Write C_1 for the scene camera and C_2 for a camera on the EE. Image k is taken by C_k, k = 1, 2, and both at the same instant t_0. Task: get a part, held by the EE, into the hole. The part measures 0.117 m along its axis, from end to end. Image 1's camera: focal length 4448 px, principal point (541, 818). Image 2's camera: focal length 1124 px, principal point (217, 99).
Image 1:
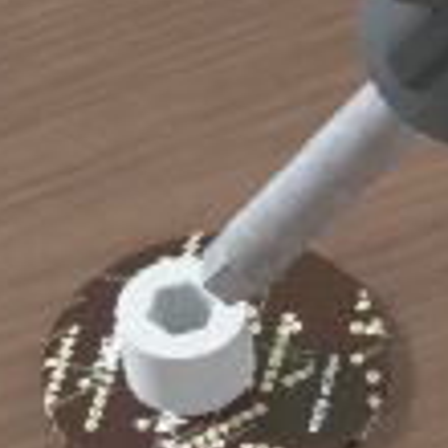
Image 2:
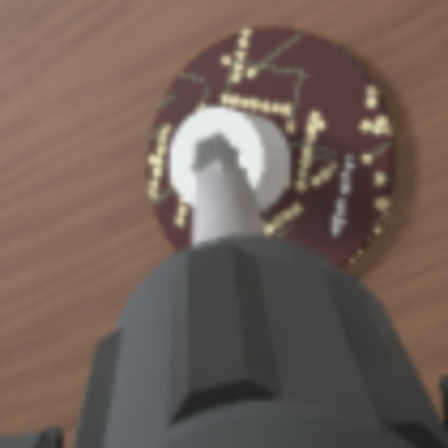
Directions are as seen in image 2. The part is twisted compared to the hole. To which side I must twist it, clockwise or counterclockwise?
Clockwise
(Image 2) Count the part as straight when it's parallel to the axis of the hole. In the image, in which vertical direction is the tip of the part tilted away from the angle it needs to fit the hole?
Up
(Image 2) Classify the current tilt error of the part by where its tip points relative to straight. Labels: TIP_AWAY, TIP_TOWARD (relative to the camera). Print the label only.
TIP_AWAY
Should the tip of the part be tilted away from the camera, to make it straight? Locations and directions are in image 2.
No
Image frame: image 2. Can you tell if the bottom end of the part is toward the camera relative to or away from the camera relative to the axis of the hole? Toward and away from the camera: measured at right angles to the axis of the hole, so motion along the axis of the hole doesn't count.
Toward
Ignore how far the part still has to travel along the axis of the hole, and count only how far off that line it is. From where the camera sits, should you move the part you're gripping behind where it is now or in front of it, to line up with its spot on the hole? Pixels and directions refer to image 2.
Behind
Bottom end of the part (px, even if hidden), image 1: (227, 276)
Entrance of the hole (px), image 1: (181, 308)
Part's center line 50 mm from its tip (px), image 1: (374, 130)
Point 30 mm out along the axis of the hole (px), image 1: (160, 159)
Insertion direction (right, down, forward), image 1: [0.03, 0.56, 0.83]
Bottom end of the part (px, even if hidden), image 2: (223, 185)
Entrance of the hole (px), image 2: (215, 159)
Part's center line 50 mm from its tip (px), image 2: (235, 284)
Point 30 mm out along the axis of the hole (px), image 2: (125, 147)
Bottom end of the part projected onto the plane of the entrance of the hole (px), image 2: (254, 188)
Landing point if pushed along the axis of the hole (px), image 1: (234, 334)
